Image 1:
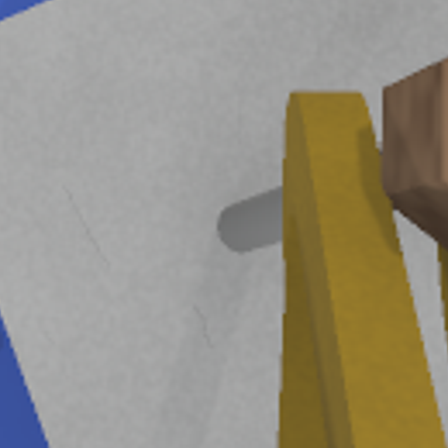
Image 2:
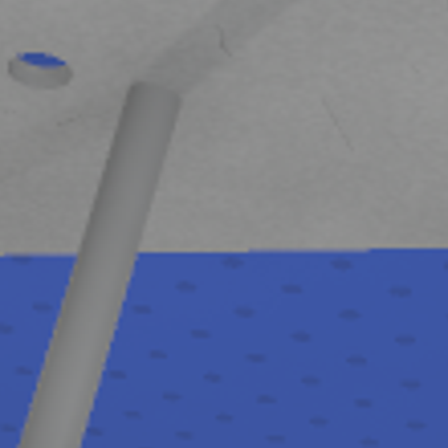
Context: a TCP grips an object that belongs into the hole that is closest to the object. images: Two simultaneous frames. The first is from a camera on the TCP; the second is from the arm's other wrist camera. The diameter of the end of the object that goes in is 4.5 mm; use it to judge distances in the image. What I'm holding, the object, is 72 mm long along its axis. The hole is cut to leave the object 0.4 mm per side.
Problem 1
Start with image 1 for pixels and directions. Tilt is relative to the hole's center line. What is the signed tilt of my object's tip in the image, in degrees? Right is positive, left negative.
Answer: -8.1°
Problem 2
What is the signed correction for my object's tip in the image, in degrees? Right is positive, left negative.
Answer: 8.1°
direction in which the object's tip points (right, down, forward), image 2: [0.29, -0.90, 0.32]
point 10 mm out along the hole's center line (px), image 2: [23, 179]
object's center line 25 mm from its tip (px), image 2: [69, 380]
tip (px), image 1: [239, 227]
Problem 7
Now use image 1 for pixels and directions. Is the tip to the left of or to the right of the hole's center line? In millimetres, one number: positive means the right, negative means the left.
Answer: -9.4
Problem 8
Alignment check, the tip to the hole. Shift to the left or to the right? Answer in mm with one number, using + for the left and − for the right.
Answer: -9.4
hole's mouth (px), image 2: [39, 71]
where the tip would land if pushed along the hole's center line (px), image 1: [239, 227]
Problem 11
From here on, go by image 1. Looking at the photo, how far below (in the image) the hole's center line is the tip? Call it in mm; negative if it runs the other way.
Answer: 0.2
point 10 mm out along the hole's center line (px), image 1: [353, 229]
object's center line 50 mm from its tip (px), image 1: [418, 169]
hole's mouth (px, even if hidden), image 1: [334, 225]
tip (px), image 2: [154, 96]
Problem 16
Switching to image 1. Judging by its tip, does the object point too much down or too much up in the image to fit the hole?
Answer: down
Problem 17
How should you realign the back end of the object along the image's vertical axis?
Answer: Tilt it down
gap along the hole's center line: 0.5 mm
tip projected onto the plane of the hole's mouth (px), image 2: [155, 91]
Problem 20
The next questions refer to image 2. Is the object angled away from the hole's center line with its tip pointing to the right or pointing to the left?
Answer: right
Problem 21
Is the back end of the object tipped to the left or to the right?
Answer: left
